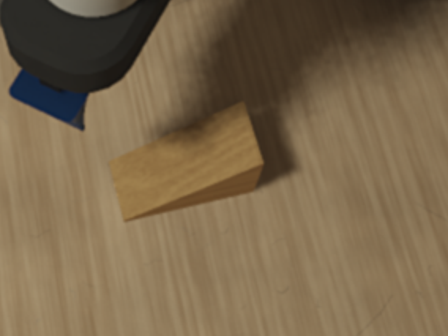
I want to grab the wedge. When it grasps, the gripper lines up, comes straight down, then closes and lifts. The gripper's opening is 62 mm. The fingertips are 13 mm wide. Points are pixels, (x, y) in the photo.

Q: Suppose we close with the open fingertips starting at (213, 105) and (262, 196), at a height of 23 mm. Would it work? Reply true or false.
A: true
